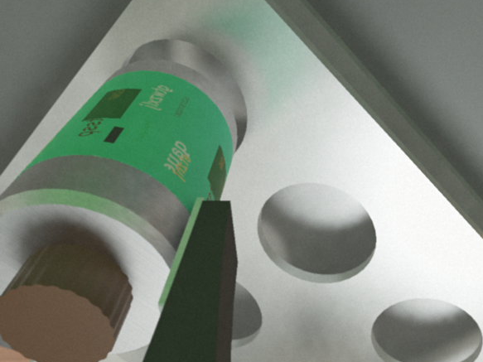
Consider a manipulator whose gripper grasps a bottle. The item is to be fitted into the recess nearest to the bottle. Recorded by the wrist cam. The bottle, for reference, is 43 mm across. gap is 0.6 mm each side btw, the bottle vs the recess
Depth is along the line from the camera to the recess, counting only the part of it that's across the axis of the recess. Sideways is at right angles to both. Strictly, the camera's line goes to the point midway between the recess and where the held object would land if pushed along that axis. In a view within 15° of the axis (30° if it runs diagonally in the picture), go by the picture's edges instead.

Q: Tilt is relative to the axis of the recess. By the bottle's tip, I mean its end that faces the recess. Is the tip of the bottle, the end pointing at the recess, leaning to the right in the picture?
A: No

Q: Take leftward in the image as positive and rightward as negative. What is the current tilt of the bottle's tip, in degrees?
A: 7°

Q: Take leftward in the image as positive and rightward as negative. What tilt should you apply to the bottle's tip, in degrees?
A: -7°

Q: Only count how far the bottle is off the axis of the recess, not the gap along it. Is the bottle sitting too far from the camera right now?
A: Yes

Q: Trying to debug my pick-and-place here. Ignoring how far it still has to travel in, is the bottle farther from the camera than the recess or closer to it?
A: Farther

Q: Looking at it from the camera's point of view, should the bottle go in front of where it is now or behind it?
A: front

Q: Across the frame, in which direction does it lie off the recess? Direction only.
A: right
